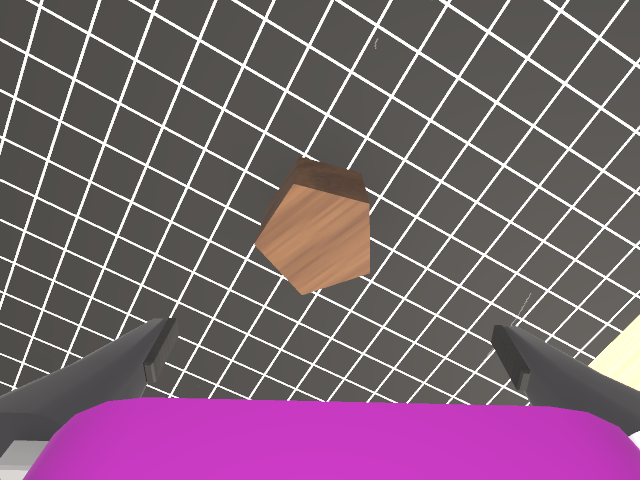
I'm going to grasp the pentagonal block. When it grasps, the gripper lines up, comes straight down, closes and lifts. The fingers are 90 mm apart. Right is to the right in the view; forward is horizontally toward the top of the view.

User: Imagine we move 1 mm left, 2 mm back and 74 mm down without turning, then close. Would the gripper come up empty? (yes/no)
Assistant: no
